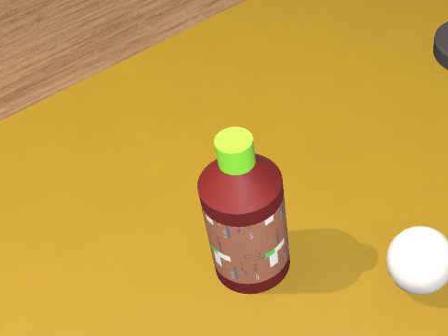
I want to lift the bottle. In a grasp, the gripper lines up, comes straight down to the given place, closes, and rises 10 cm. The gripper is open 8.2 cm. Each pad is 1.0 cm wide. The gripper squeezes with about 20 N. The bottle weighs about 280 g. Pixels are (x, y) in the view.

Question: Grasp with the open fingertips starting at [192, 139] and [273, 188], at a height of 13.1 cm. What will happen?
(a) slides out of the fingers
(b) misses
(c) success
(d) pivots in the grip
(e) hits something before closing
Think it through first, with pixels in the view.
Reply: Way in: clear.
The fingers overlap it by 1.7 cm from their tips.
Width at the pads: 2.7 cm
Once gripped, the pads press on it about 5° from head-on.
Weight: about 280 g
Center of mass: [245, 218], 0.7 cm horizontally from the middle of where it's gripped
The pads can hold that.
Answer: c
